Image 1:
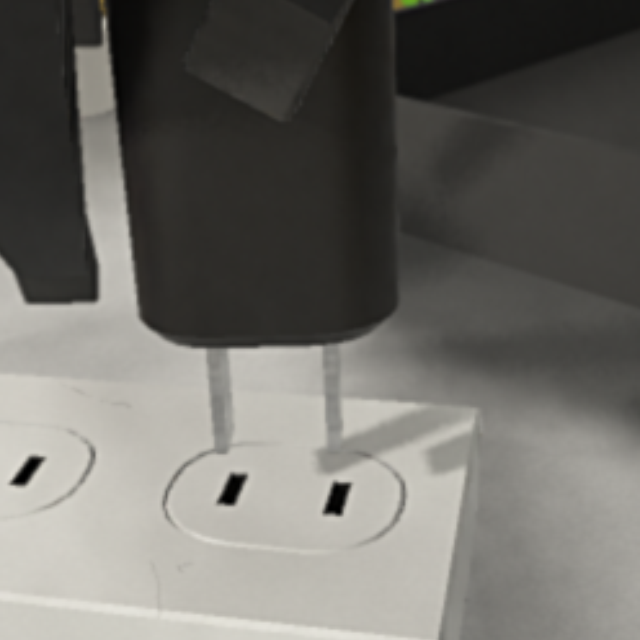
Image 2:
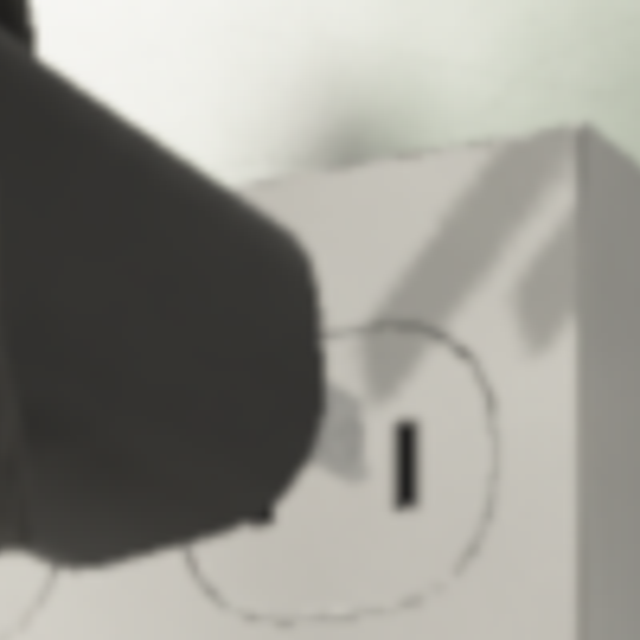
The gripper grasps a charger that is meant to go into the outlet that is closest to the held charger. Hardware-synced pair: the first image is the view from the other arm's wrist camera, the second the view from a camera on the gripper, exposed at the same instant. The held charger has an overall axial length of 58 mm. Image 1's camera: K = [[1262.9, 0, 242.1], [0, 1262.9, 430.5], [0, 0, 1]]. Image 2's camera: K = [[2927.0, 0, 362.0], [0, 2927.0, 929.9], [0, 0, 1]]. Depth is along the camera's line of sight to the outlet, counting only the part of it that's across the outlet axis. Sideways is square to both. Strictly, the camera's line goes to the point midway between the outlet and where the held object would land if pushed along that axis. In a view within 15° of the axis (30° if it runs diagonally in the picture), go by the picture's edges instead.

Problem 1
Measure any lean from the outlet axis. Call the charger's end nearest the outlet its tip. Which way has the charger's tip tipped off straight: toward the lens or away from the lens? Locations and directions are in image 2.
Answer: Toward the lens, by 4°.

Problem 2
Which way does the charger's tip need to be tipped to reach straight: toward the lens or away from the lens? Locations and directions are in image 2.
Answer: Away from the lens, by 4°.

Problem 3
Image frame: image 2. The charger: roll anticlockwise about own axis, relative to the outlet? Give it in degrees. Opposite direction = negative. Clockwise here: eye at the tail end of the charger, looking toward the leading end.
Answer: 7

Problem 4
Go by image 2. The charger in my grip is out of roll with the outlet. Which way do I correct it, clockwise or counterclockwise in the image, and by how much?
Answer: Clockwise, by 7°.

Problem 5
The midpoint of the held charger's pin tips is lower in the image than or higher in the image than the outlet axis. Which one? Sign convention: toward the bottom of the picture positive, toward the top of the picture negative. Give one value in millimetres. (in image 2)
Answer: 0.9
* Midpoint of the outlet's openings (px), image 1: (284, 493)
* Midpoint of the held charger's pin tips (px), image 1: (279, 443)
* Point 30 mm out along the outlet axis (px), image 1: (275, 257)
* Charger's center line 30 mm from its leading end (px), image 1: (263, 186)
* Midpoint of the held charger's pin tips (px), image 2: (286, 464)
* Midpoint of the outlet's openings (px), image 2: (334, 473)
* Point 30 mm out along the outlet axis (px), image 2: (128, 378)
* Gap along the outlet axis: 7.5 mm
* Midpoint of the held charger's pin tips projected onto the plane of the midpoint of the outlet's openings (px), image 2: (333, 486)
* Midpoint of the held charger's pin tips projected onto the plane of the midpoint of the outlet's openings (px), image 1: (282, 498)
